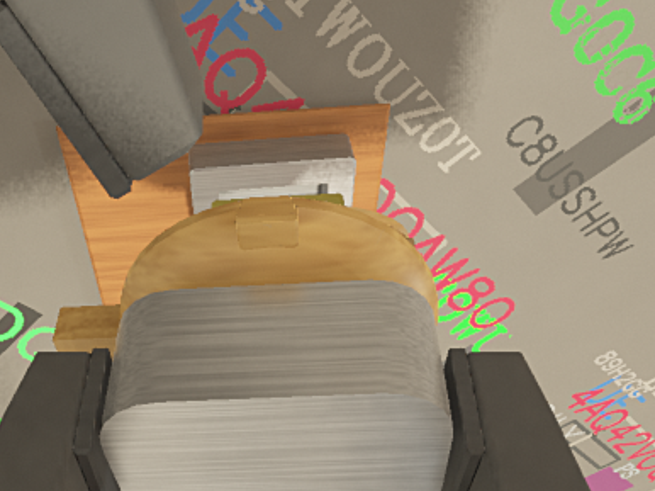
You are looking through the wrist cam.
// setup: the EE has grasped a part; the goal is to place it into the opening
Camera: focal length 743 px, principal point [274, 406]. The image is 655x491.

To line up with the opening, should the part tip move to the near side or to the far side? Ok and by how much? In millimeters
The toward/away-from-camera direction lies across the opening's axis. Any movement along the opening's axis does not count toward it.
Far side, 15.6 mm

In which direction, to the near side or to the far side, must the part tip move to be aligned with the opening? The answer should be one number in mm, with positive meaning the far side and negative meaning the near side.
+15.6

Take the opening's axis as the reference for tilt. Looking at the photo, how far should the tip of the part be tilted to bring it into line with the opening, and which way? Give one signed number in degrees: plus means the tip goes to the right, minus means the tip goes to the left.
-7°

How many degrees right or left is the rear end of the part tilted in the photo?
7° left.

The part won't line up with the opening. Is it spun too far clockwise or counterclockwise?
It's spun 4° too far counterclockwise.

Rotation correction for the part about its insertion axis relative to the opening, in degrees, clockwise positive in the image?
+4

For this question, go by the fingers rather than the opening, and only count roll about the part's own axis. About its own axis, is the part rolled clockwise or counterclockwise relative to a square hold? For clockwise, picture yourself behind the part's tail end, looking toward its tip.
Counterclockwise

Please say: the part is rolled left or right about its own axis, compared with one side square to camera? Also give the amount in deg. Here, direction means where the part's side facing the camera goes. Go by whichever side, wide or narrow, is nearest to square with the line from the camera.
Left, 4 deg
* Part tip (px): [278, 215]
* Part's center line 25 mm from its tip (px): [278, 324]
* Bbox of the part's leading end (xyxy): [215, 193, 340, 236]
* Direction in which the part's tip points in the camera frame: [0.00, -0.80, 0.60]
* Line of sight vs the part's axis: 39 deg

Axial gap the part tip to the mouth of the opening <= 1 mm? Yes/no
No
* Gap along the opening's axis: 22.7 mm
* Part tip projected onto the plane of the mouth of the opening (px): [264, 137]
